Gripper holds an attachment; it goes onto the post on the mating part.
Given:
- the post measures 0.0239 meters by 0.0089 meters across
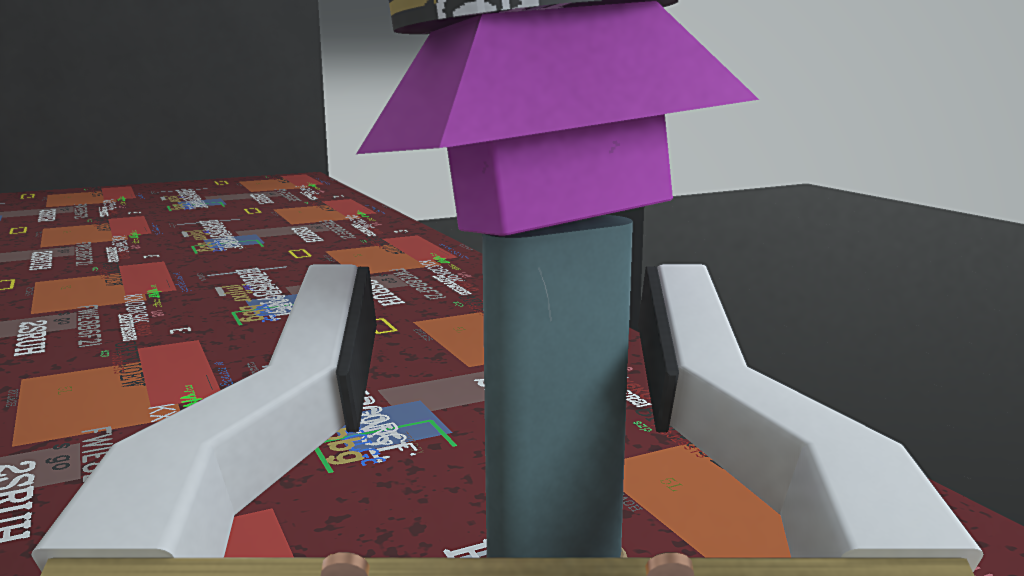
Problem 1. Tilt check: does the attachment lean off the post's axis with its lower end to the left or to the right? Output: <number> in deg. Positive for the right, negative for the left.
8

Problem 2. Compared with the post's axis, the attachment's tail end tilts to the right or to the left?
Left

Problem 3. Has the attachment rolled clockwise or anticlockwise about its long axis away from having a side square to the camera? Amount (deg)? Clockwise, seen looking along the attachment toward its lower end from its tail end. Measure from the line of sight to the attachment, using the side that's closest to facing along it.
Anticlockwise, 32°

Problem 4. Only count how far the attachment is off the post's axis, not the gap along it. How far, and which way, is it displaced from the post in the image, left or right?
1 mm right

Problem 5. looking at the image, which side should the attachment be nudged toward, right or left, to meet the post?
left

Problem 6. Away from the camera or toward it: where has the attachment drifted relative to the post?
Toward it

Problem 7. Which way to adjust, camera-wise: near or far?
Far.

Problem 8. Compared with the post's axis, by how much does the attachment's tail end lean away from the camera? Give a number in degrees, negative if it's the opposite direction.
4

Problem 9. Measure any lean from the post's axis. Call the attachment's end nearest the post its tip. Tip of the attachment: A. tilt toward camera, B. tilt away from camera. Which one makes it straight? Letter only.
B

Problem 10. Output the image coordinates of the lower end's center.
(566, 215)

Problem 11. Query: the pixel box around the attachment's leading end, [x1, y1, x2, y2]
[456, 198, 676, 236]

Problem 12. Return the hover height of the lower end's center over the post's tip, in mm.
2 mm

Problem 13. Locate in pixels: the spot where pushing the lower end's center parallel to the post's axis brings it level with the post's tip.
(566, 228)

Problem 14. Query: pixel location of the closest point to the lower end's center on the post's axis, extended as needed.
(559, 212)

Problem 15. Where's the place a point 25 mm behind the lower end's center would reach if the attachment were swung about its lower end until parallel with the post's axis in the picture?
(569, 30)
